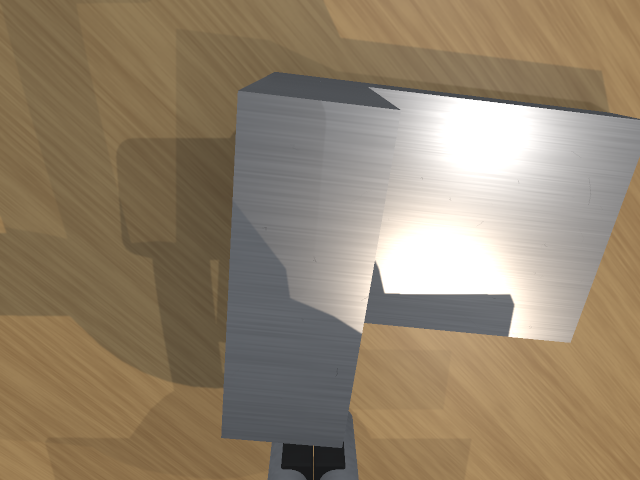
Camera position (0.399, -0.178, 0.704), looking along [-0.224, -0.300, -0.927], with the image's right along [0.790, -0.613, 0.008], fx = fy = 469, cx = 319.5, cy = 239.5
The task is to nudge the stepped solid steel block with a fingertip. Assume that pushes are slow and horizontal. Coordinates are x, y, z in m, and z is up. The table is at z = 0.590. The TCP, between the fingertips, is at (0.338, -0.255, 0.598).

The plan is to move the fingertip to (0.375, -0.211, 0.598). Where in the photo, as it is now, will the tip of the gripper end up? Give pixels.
(319, 234)

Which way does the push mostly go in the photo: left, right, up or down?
up

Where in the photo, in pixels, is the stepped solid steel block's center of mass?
(387, 223)

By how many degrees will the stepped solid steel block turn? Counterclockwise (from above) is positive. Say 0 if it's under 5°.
-22
